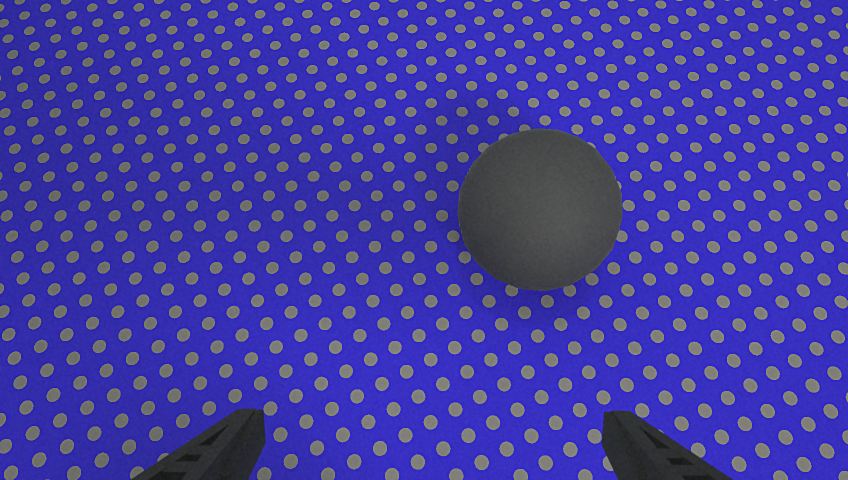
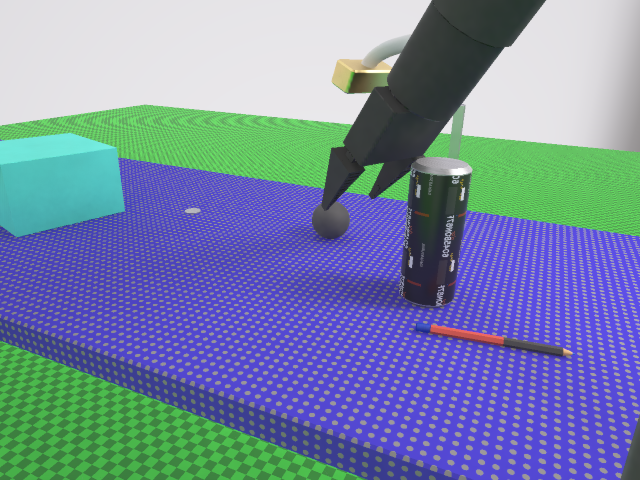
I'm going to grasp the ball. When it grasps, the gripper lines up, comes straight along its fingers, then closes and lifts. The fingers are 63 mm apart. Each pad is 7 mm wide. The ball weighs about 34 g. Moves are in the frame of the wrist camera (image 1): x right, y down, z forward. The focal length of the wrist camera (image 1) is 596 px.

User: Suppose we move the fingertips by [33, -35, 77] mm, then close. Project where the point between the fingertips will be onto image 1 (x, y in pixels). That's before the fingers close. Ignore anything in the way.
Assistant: [534, 239]

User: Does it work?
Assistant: Yes.

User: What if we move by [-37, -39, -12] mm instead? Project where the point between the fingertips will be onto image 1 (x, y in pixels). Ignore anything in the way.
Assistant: [209, 214]
